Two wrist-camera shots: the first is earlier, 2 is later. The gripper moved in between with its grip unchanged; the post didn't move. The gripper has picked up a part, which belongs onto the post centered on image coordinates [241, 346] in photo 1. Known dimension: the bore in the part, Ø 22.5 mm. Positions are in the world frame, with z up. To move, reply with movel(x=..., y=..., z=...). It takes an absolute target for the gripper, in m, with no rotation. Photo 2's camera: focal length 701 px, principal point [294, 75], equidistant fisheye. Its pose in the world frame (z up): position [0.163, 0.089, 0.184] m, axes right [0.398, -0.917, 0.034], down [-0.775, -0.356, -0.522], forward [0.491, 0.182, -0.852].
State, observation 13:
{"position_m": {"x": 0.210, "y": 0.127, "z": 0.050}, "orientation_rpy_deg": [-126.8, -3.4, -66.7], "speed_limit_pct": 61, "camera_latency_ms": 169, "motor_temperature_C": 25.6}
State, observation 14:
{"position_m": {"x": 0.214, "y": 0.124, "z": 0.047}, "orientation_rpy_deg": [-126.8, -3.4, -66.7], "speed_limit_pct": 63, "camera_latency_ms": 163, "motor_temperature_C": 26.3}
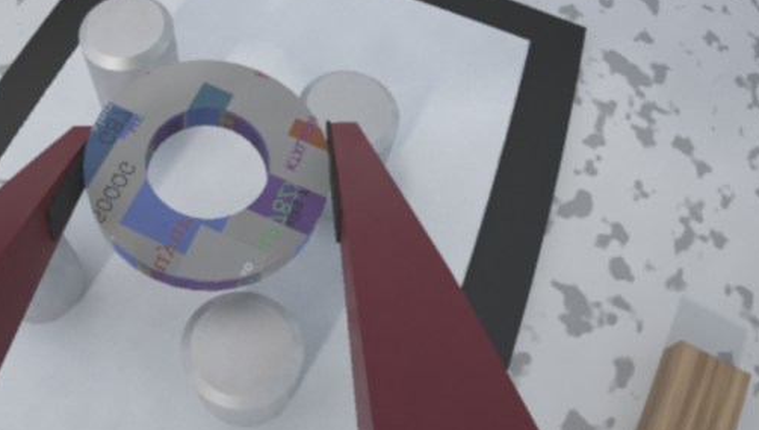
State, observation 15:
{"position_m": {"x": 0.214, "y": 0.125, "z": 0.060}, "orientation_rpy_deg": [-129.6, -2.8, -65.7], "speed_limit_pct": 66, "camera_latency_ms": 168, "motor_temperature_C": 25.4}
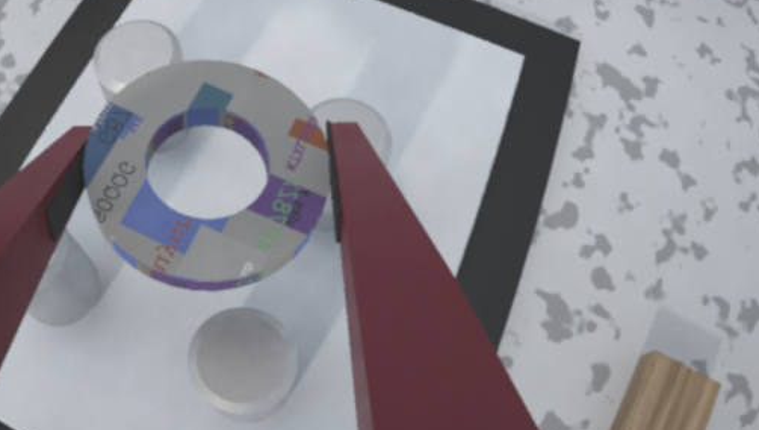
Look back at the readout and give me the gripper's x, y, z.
{"x": 0.214, "y": 0.125, "z": 0.060}
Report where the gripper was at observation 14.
{"x": 0.214, "y": 0.124, "z": 0.047}
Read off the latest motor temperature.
25.4 C
